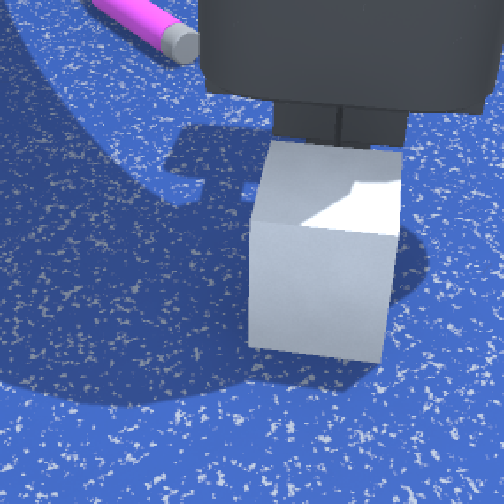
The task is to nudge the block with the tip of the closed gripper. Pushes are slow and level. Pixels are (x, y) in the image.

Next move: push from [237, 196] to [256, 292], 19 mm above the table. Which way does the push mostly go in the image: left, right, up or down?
down

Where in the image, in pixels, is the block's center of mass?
[324, 250]

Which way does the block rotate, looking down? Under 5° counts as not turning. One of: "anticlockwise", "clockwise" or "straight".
anticlockwise
